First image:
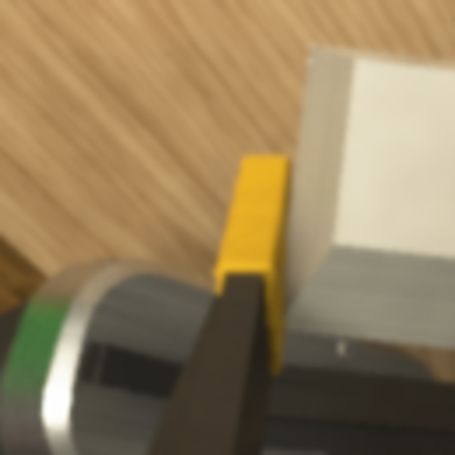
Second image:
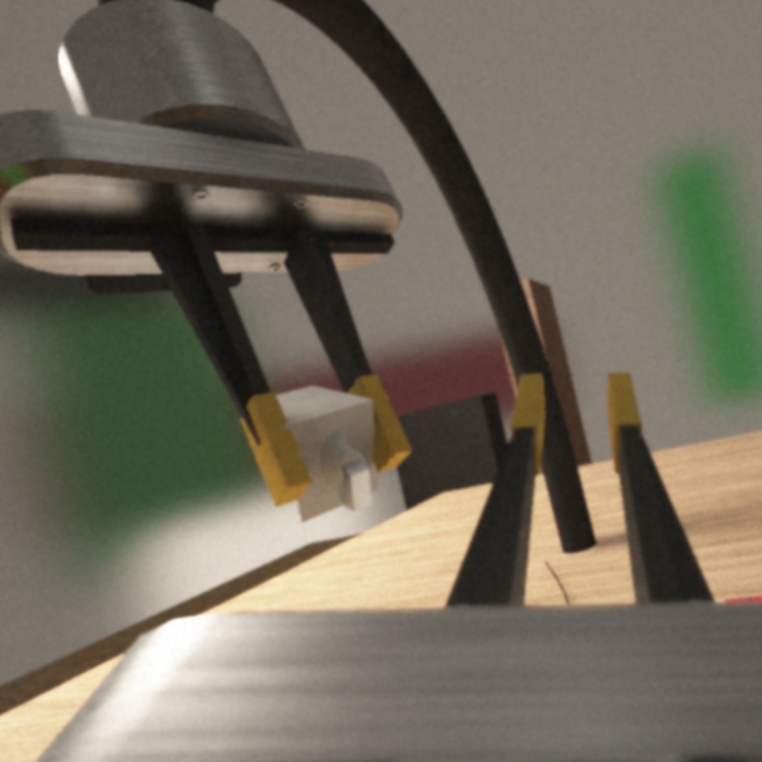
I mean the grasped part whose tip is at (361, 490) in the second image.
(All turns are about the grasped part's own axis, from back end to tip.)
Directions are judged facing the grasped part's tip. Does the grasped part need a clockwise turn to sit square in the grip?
yes
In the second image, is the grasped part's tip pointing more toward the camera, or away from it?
toward
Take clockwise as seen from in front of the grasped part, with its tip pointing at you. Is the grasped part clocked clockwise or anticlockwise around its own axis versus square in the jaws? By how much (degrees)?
anticlockwise, 7°
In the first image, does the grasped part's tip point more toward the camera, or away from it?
away
